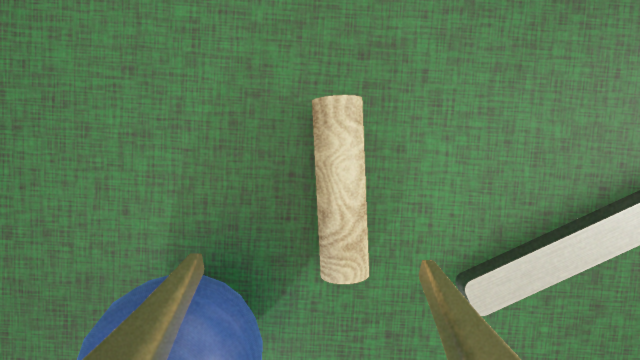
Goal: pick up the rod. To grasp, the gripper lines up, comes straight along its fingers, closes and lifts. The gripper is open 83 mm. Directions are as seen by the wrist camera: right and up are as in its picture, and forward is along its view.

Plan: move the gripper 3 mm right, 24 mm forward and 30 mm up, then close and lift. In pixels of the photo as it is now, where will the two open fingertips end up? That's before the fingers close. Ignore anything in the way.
(228, 182) and (410, 188)

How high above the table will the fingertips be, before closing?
11 mm

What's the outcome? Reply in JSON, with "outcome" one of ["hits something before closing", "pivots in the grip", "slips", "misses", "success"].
{"outcome": "success"}
